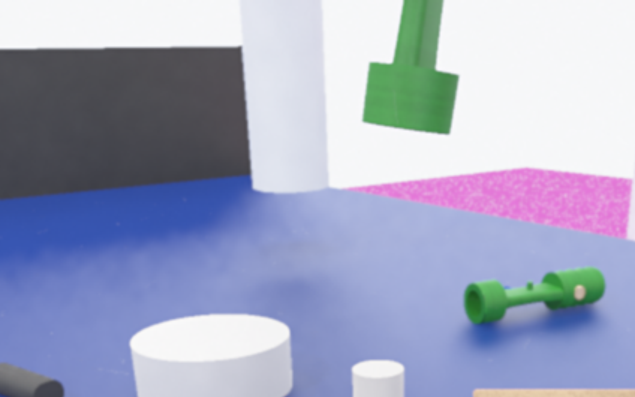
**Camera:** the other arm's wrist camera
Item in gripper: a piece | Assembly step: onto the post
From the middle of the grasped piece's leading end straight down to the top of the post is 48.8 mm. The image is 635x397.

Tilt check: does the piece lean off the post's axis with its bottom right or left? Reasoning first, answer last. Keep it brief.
Bottom at (405, 128)
20 mm back along its center line: (421, 21)
If it were straight, that would be at (405, 20)
The difference has a component of 15.9 px right
At about 5.1 px/mm, that's 15.9 / 5.1 = 3.1 mm
Its top leans asin(3.1 / 20) = 9° that way, so its bottom points left
Final answer: left
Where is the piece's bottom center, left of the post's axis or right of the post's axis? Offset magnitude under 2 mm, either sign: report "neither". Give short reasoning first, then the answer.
Bottom at (405, 128), post at (377, 368)
Gap along the axis ≈ 48.8 mm
Pushed straight on, it lands at (407, 355)
Its miss has a component of 29.2 px right
Scale that way ≈ 4.46 px/mm
Offset = 29.2 / 4.46 = 6.5 mm
Final answer: right
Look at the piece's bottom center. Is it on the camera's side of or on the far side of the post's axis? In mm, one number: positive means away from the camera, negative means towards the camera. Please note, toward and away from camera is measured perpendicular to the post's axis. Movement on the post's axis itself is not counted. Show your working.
Bottom at (405, 128), post at (377, 368)
Gap along the axis ≈ 48.8 mm
Pushed straight on, it lands at (407, 355)
Its miss has a component of 12.4 px away from the camera
Scale that way ≈ 1.43 px/mm
Offset = 12.4 / 1.43 = 8.7 mm
Final answer: 8.7
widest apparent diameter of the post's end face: 51 px
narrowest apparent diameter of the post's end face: 17 px
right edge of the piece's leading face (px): (450, 135)
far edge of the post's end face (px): (378, 360)
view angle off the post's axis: 71°
